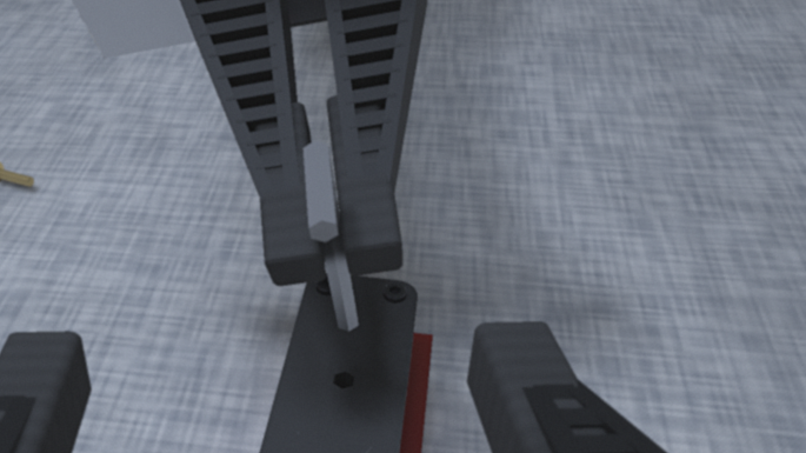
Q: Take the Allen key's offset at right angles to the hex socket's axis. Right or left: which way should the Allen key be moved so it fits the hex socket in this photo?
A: left

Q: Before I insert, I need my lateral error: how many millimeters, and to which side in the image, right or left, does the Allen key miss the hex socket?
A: 1 mm, right

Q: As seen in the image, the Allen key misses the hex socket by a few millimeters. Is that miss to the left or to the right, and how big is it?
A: To the right, 1 mm

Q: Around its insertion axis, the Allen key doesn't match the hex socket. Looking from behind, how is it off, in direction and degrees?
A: Counter-clockwise by 13°

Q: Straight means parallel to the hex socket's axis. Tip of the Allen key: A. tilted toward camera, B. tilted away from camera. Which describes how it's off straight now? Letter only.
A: B

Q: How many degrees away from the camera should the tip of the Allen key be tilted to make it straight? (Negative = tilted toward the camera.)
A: -8°

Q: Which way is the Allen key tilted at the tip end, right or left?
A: Right
